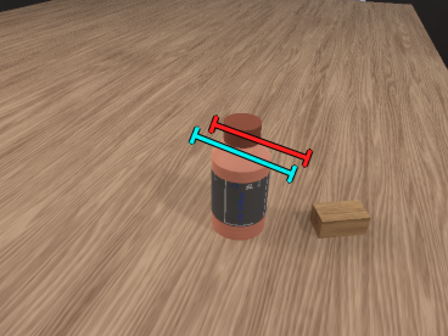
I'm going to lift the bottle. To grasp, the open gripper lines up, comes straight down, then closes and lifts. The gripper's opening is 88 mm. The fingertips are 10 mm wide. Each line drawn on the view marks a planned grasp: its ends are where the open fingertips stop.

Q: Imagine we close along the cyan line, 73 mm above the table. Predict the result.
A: It's held firmly, and lifts cleanly.
